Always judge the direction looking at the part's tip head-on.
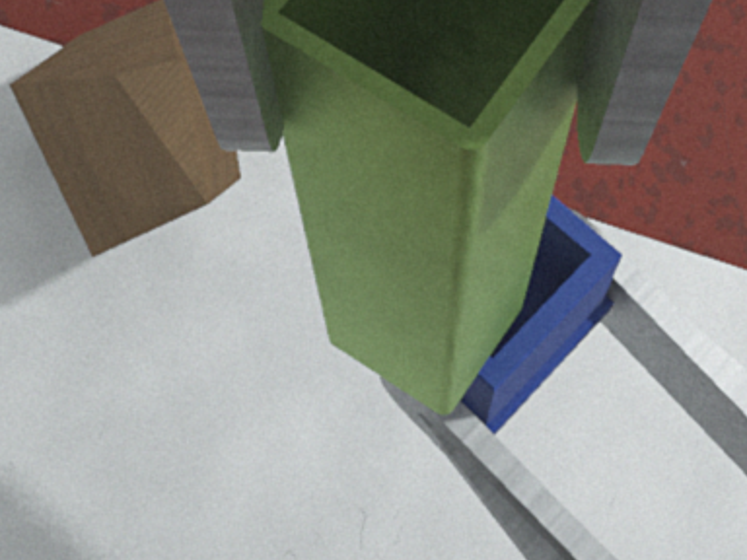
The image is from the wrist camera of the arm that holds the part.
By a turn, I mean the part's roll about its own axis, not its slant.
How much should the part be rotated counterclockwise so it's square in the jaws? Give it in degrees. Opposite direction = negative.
-32
